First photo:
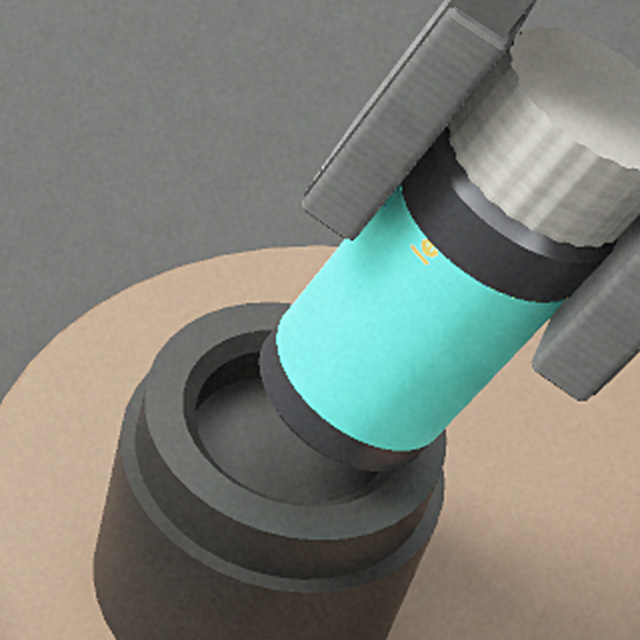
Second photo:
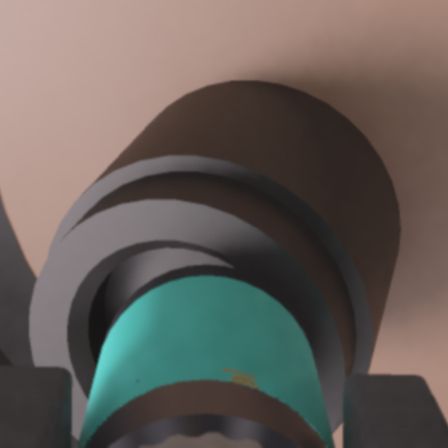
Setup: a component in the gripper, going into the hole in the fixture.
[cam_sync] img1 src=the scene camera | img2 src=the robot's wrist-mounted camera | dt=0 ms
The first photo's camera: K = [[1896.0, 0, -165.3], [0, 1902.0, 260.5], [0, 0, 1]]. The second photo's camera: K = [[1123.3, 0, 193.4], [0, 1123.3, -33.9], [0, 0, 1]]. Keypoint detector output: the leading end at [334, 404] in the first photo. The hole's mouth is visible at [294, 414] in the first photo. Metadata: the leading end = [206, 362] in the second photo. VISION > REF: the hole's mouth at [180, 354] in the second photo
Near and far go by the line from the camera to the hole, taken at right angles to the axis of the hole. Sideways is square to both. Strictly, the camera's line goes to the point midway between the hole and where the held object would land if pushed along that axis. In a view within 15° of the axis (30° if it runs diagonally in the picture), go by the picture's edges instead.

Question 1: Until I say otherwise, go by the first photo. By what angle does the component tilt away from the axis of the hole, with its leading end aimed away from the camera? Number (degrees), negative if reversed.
-9
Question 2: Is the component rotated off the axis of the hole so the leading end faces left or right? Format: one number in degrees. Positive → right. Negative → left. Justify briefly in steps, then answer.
Leading end at [334, 404]
50 mm back along its center line: [566, 138]
If it were straight, that would be at [430, 124]
The difference has a component of 135.9 px right
At about 9.34 px/mm, that's 135.9 / 9.34 = 14.6 mm
Its rear end leans asin(14.6 / 50) = 17° that way, so its leading end points left
So: -17
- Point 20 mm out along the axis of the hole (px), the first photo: [326, 315]
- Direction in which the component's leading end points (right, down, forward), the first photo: [-0.34, 0.65, 0.68]
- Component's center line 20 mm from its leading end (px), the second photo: [206, 439]
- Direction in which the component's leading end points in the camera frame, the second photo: [0.01, -0.02, 1.00]
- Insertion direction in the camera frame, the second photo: [0.28, -0.21, 0.94]
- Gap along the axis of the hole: 3.4 mm
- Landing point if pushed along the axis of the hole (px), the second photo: [214, 347]
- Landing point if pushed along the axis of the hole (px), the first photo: [329, 420]
